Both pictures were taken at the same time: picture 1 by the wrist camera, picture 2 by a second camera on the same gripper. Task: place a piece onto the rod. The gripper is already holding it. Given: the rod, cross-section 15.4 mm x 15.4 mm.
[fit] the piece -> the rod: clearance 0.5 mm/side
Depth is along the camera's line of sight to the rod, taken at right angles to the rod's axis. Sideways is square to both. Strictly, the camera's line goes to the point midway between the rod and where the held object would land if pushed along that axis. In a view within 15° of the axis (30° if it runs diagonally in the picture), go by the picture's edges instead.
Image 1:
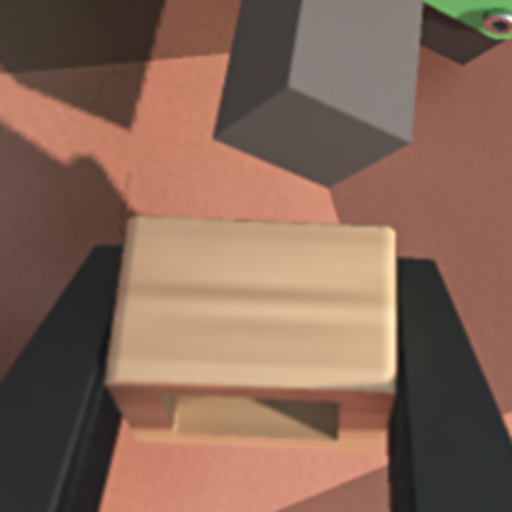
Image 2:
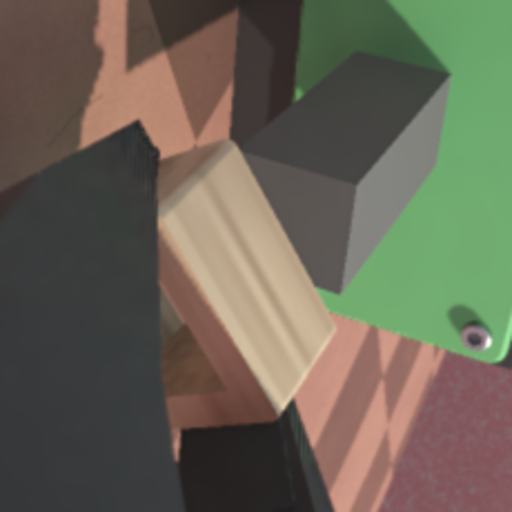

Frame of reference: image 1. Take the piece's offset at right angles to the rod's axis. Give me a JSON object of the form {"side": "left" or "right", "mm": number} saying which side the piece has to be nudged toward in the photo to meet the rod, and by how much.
{"side": "right", "mm": 2.6}
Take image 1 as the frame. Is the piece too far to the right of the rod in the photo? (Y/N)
N
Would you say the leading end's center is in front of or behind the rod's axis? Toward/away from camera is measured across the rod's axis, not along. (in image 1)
Behind
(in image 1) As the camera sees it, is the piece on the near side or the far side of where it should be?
the far side
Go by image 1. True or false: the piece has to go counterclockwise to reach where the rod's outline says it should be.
False.
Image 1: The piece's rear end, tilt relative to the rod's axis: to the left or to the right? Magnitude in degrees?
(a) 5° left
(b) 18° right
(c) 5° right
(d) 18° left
c
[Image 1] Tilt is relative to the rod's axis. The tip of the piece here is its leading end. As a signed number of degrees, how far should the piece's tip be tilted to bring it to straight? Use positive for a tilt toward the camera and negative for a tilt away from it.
-3°
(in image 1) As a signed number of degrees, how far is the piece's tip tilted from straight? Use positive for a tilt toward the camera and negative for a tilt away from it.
+3°
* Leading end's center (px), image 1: (264, 265)
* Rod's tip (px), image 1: (309, 141)
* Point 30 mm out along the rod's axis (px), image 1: (264, 440)
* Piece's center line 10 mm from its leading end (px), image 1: (257, 366)
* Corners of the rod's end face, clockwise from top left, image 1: (211, 139), (288, 86), (411, 143), (327, 188)
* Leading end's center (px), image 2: (200, 257)
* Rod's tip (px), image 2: (289, 223)
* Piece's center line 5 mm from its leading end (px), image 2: (178, 282)
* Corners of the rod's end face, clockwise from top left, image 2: (237, 150), (357, 185), (340, 295), (228, 257)
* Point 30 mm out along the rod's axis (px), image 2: (159, 358)
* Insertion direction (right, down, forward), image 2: [0.48, -0.30, 0.82]
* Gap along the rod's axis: 12.3 mm
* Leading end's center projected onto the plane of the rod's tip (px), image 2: (249, 210)
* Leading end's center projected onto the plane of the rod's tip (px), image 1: (282, 157)
